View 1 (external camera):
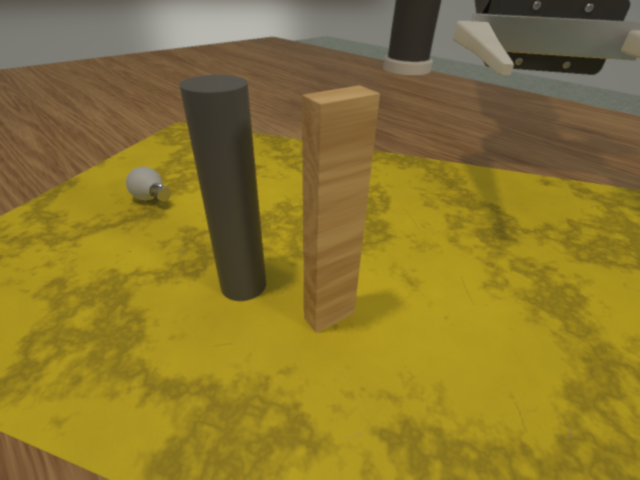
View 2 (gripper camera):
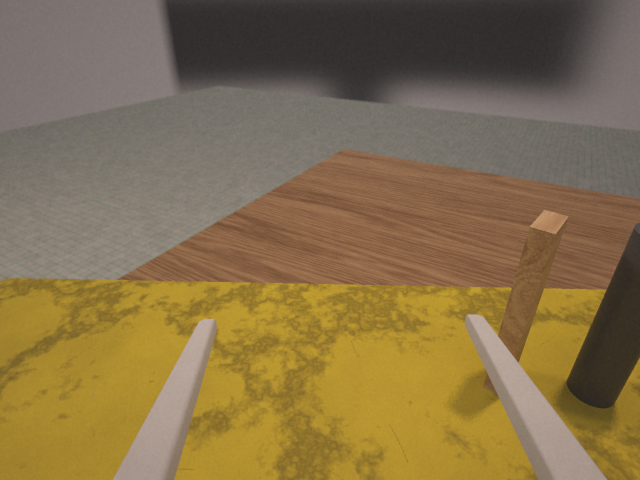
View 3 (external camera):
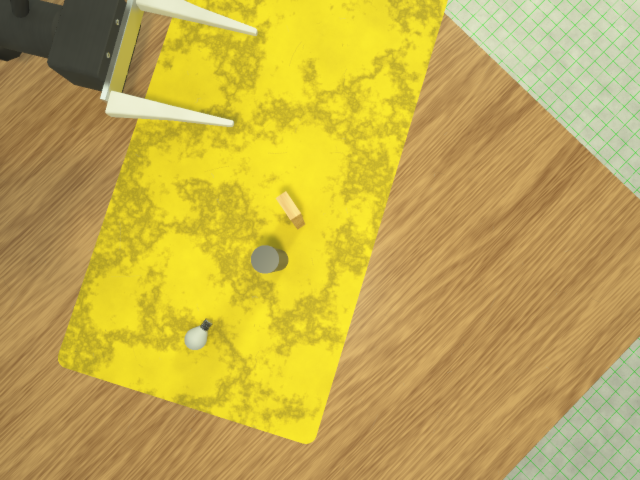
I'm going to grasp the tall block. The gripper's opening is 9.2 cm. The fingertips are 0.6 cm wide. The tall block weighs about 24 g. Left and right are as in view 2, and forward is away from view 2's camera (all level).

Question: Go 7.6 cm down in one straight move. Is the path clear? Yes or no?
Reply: Yes
